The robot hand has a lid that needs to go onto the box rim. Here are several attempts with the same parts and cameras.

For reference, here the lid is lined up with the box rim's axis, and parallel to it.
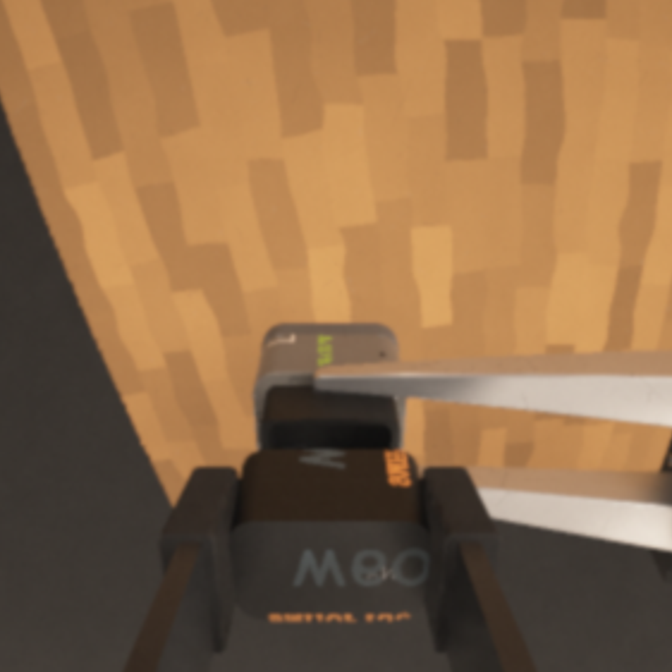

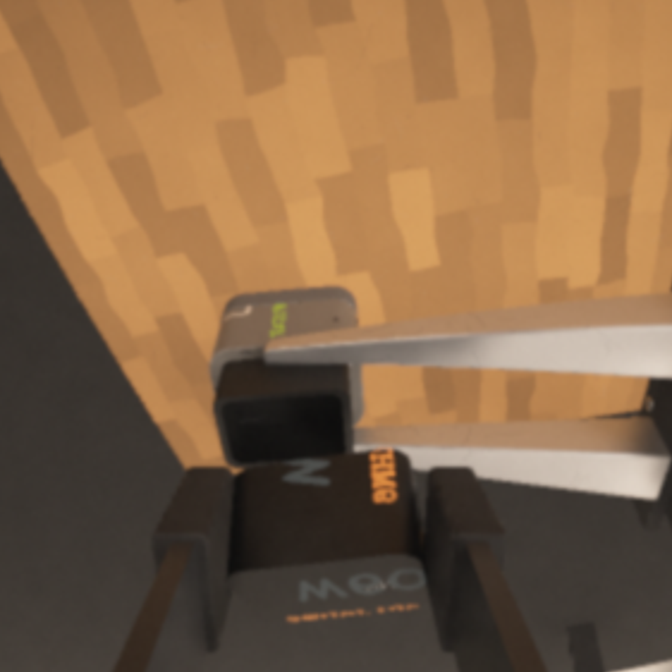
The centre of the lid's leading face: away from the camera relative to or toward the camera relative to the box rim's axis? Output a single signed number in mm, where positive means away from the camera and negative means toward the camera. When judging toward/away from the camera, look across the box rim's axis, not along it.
-1
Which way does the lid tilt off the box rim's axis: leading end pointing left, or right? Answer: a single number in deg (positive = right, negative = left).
-1
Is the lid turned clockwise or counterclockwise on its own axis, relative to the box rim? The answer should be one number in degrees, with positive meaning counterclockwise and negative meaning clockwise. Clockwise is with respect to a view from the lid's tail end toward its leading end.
8
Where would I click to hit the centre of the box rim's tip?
(284, 430)
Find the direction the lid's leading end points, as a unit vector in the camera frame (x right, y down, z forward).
[-0.02, -0.82, 0.58]
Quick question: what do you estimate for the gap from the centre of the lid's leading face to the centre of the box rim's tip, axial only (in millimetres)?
24 mm

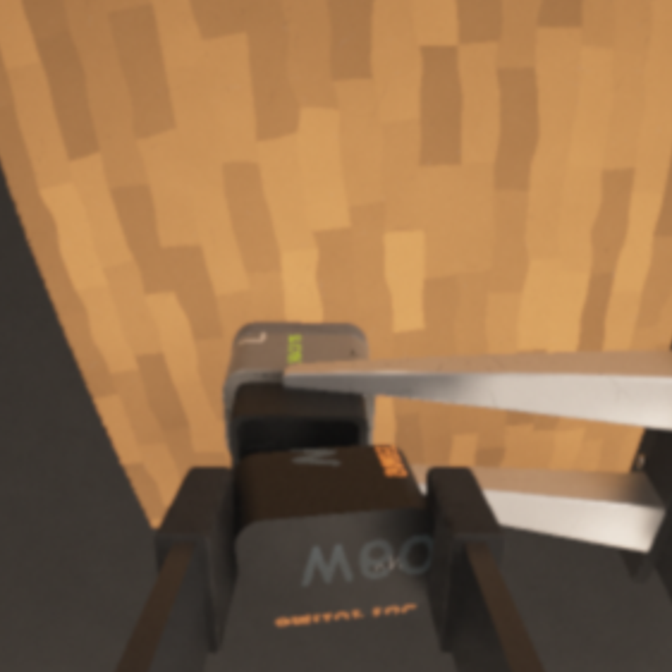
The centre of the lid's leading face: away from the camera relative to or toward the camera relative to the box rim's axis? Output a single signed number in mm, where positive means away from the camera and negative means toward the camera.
1
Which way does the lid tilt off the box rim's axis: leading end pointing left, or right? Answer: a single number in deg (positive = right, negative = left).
-6
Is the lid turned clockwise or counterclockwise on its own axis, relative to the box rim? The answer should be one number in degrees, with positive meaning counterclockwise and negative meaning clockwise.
2
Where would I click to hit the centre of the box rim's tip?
(298, 455)
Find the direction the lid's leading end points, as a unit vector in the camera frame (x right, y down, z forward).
[-0.14, -0.51, 0.85]
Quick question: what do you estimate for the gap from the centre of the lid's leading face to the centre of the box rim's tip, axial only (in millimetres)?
18 mm

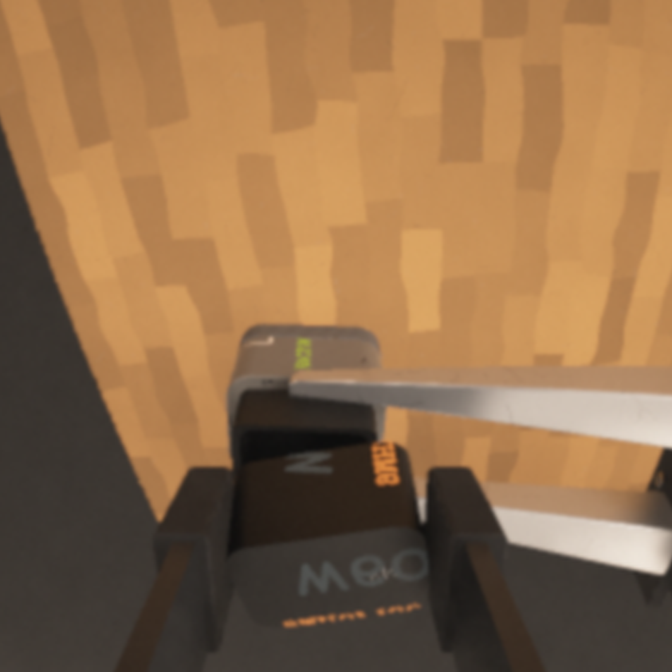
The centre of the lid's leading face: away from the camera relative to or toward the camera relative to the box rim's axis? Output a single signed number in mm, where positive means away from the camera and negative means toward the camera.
1
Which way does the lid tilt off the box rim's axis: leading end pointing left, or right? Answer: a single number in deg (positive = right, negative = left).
-2
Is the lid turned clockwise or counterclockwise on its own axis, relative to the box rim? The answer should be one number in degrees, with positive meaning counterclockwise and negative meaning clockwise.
13
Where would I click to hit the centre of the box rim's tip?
(303, 467)
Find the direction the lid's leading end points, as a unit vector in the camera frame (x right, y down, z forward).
[-0.04, -0.67, 0.75]
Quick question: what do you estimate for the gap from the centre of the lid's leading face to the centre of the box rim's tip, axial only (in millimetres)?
10 mm

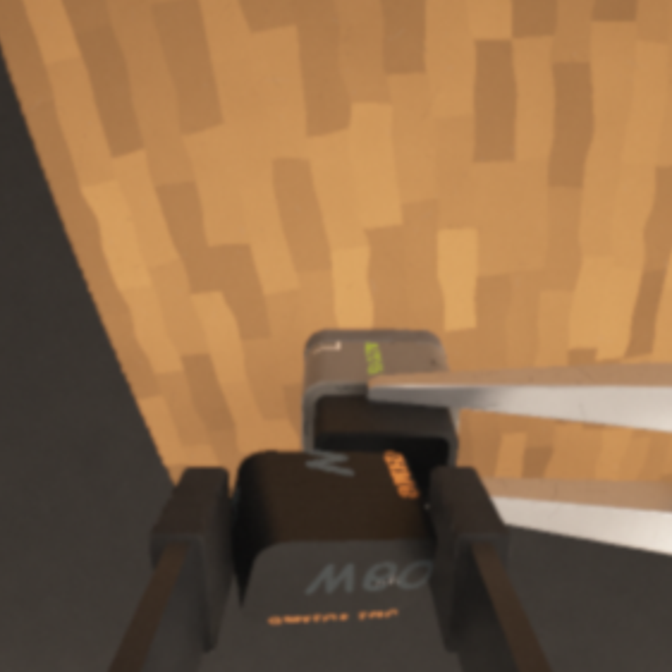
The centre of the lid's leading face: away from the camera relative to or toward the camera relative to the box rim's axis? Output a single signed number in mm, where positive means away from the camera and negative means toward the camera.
-1
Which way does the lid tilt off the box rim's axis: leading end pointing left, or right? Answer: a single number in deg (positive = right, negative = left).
-12
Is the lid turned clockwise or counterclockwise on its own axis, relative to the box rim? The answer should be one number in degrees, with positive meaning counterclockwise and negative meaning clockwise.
-13
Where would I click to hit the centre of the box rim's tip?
(385, 472)
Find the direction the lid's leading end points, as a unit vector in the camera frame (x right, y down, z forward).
[-0.22, -0.69, 0.68]
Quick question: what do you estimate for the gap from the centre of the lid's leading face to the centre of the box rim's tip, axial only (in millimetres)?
10 mm

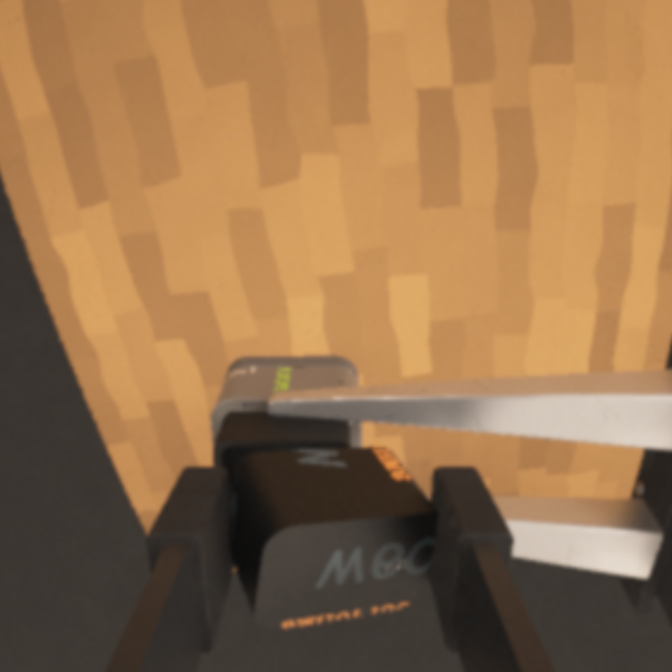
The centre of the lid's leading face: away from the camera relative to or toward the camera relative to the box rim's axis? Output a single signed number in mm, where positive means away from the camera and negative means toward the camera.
-5
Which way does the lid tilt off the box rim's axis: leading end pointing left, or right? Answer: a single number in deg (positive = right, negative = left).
-21
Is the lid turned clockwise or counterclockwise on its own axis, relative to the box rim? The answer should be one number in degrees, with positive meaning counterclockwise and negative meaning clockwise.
-10
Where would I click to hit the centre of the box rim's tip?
(282, 481)
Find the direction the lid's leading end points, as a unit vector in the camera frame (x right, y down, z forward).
[-0.35, -0.55, 0.76]
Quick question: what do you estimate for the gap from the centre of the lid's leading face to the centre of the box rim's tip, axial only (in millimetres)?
15 mm

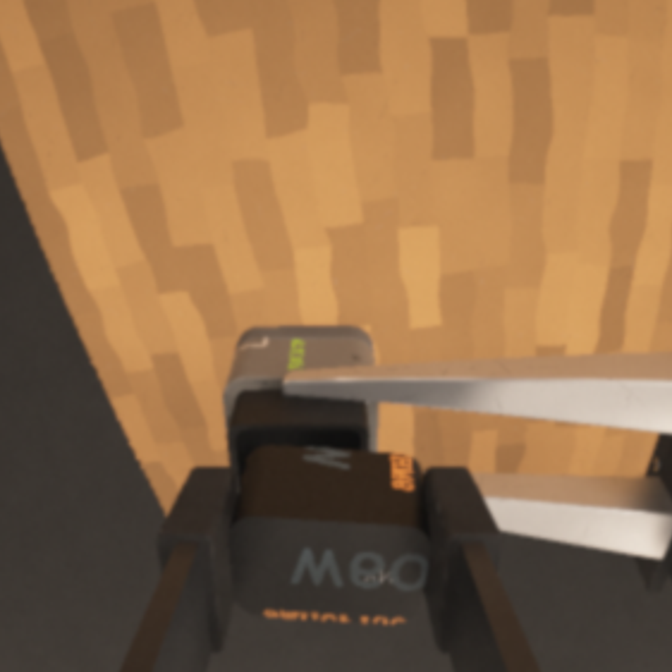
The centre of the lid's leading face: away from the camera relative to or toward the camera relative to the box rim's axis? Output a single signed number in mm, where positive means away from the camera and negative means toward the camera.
0
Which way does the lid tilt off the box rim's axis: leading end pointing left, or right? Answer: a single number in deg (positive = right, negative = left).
3
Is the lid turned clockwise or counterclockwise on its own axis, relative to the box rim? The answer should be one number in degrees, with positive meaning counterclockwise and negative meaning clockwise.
-2
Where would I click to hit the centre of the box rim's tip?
(298, 464)
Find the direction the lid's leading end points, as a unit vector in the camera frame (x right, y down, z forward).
[0.05, -0.56, 0.83]
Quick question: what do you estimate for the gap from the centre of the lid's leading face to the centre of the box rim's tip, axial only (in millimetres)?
14 mm

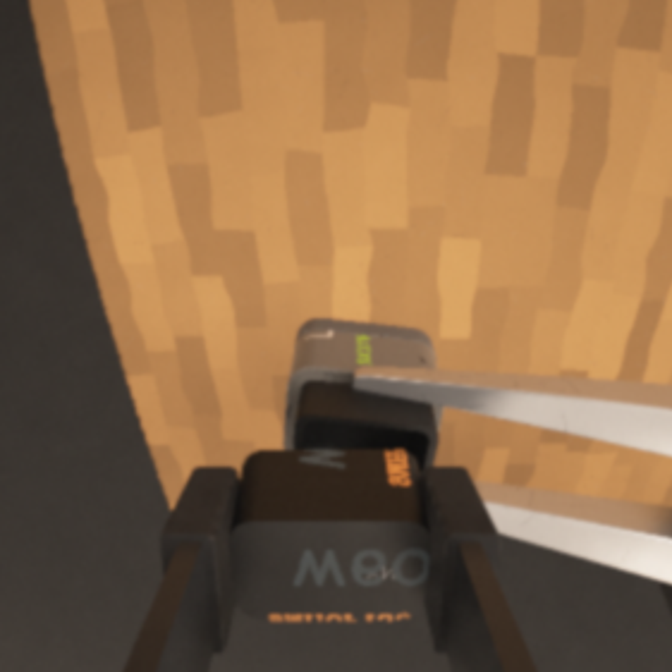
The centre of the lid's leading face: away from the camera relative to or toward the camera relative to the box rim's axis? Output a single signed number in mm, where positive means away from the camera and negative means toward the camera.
3
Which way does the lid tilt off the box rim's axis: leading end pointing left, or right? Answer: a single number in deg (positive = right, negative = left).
-2
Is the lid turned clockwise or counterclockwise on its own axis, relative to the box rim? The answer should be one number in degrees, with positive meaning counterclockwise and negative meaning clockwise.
6
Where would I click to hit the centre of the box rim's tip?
(363, 461)
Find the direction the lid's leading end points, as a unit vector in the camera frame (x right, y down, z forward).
[0.00, -0.56, 0.83]
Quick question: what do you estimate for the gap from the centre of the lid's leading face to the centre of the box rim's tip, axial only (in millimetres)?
12 mm
